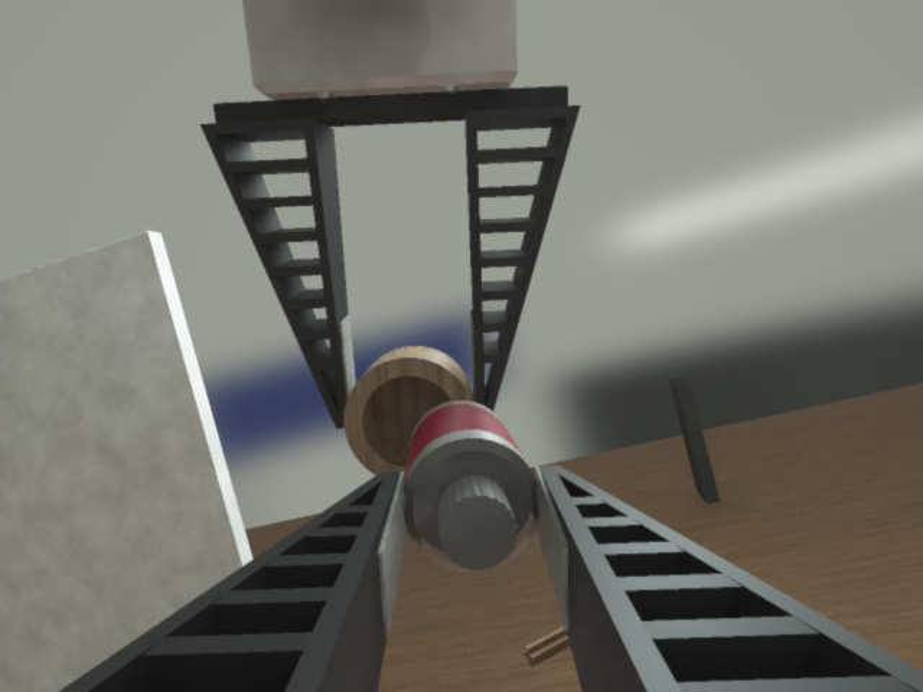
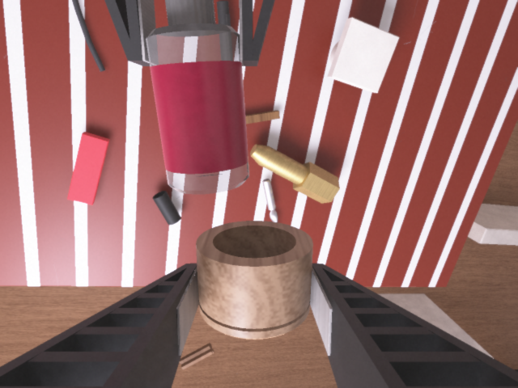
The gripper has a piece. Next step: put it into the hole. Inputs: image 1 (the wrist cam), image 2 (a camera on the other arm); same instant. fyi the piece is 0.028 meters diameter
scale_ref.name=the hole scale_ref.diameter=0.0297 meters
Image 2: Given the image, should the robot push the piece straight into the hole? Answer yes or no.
No. Swing the piece's tail end 4° to the right and 3° further from the camera, pivoting on its leading end. Shift the piece 15.4 mm to the right and 3.7 mm nearer to the camera. Then guide it straight in.
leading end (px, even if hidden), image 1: [459, 448]
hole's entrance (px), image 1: [409, 422]
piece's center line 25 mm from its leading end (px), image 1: [465, 475]
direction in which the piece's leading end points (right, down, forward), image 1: [-0.05, -0.09, 0.99]
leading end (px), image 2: [209, 183]
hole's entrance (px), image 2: [254, 239]
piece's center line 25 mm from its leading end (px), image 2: [201, 109]
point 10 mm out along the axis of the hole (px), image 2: [254, 213]
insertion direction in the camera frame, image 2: [0.00, 0.96, 0.27]
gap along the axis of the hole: 20.0 mm
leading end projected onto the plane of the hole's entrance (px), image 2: [211, 237]
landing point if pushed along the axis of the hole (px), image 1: [459, 428]
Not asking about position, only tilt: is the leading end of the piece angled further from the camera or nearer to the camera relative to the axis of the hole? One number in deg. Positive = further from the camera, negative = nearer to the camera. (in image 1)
4
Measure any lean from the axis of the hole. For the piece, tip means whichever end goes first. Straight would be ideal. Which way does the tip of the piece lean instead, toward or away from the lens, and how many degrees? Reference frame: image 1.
Away from the lens, 4°
